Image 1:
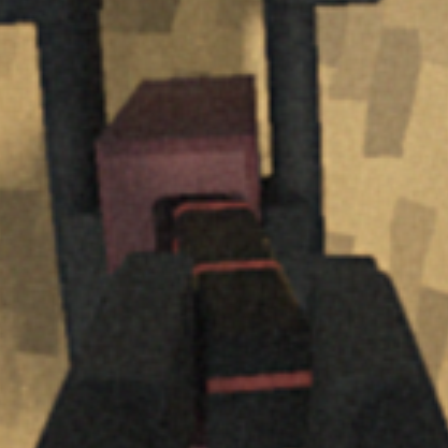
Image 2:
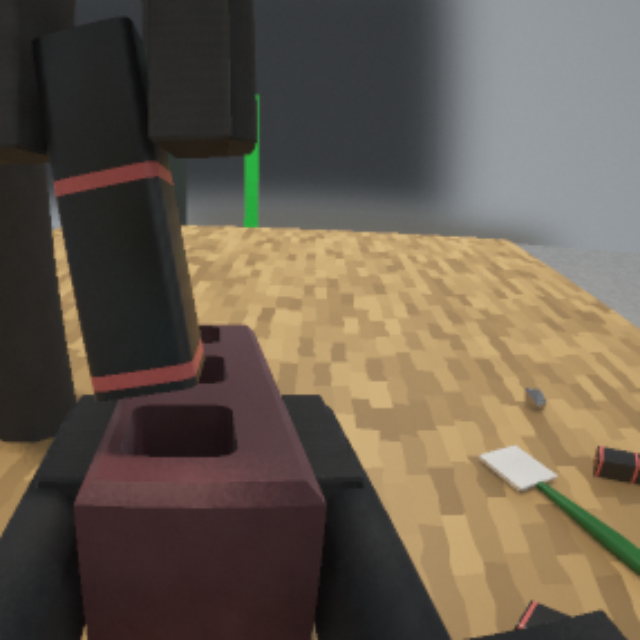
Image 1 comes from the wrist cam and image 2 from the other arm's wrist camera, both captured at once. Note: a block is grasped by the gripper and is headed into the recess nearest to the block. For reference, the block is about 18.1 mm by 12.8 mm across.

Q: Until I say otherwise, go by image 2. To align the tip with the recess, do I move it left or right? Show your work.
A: Tip at (154, 377), recess at (180, 428)
Gap along the axis ≈ 8.1 mm
Pushed straight in, it lands at (155, 433)
Its miss has a component of 25.4 px left
Scale that way ≈ 7.25 px/mm
Offset = 25.4 / 7.25 = 3.5 mm
Answer: Right
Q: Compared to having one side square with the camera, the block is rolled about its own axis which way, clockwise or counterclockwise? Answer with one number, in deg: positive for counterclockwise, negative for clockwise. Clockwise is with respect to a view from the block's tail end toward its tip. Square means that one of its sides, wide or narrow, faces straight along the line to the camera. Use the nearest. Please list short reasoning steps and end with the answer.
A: Across its tip, its midline runs from (108, 384) to (201, 370)
Square to the camera, that would run from (106, 386) to (201, 368)
So it's rolled about 11° clockwise
Answer: -11
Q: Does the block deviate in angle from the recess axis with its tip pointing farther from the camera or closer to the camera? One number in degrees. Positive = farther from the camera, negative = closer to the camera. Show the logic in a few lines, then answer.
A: If it were straight, the block would be seen about 74° from end-on
It's seen about 78° from end-on
Its tail end leans 78 - 74 = 4° farther from the camera, so its tip points closer to the camera
Answer: -4
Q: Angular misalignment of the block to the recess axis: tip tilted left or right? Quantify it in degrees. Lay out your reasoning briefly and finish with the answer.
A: Tip at (154, 377)
30 mm back along its center line: (112, 154)
If it were straight, that would be at (151, 148)
The difference has a component of 39.1 px left
At about 7.73 px/mm, that's 39.1 / 7.73 = 5.1 mm
Its tail end leans asin(5.1 / 30) = 10° that way, so its tip points right
Answer: 10 deg right
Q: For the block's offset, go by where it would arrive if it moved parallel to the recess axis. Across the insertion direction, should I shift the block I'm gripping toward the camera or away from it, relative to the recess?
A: I should shift it away from the camera.
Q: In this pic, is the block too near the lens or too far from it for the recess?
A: Too near
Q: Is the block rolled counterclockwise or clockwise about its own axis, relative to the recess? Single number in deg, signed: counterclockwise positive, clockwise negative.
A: -3
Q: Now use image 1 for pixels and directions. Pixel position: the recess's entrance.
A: (197, 248)
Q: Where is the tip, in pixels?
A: (213, 251)
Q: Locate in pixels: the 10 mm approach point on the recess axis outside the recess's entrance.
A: (193, 269)
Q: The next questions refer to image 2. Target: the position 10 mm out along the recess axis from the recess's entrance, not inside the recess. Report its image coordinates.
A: (180, 359)
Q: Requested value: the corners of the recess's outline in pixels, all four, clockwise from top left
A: (134, 404), (231, 404), (239, 456), (117, 455)
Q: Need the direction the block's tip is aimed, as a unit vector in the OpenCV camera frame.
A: [0.18, 0.98, 0.08]
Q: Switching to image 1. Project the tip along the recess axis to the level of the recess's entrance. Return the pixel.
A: (215, 235)
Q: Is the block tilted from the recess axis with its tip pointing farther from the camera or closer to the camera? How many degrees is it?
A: 0 deg
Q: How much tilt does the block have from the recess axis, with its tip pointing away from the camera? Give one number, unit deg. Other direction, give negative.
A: 0
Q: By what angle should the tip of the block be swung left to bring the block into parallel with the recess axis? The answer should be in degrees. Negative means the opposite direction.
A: -10
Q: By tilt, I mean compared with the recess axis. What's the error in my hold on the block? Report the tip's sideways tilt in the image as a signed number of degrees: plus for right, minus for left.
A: -10°
